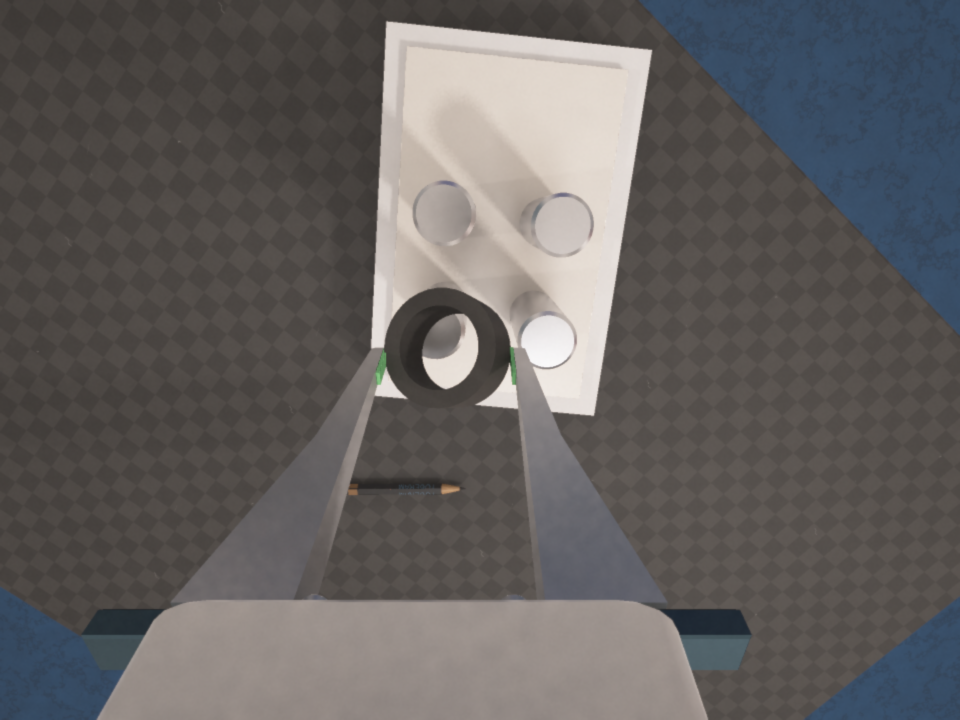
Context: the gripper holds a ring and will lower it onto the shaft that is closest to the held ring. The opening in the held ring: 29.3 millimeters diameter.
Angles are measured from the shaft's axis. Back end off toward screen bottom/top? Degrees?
Toward screen top, 18.3°

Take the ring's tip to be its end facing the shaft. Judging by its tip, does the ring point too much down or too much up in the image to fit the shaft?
down

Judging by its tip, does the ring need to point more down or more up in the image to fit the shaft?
up

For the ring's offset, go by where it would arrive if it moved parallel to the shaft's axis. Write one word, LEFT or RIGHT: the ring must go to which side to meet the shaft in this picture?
LEFT

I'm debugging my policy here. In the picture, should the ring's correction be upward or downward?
Upward

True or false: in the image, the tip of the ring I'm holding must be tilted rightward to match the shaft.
False

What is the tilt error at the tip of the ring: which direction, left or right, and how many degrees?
Right, 18.8°

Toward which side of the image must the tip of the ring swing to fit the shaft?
Left
